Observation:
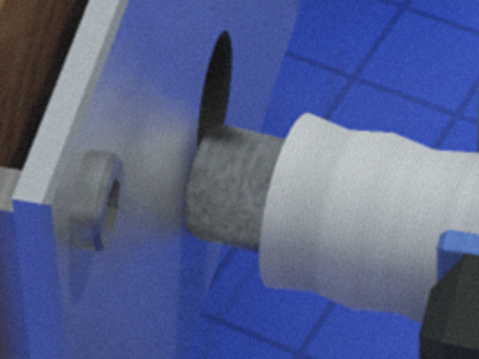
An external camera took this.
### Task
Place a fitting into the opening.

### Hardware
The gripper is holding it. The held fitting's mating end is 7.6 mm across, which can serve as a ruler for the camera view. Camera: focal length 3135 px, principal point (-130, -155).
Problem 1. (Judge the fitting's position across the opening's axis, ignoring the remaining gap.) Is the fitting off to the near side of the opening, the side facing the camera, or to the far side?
near

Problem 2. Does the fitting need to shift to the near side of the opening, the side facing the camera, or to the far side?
far

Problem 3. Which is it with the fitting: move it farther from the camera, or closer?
Move it farther from the camera, 2.0 mm.

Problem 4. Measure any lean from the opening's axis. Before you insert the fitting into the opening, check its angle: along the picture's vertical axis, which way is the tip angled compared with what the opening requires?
Up

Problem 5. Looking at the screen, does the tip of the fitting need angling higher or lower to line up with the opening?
Lower

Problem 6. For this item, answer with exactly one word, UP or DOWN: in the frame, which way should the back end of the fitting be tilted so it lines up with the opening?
UP

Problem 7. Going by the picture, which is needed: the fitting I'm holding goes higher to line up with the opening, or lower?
higher

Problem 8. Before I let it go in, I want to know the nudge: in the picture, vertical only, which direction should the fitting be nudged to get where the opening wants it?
Up

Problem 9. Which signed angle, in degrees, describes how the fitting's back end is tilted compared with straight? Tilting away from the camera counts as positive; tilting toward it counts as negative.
-5°
